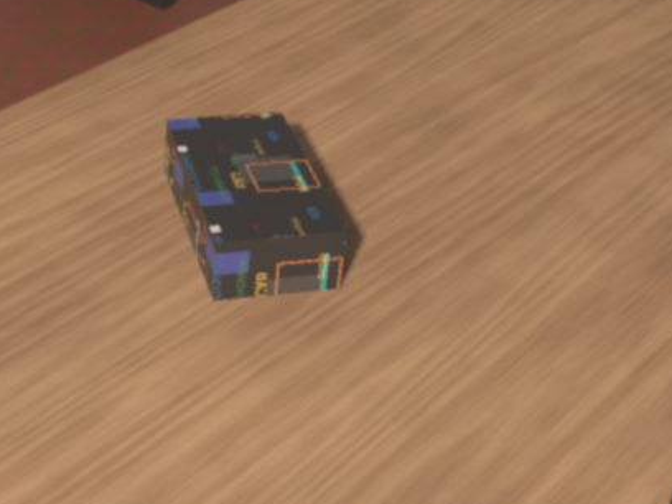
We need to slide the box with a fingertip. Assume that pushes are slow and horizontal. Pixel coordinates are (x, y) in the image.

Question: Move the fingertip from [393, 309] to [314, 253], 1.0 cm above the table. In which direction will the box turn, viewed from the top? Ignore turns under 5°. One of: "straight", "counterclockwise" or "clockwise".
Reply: straight
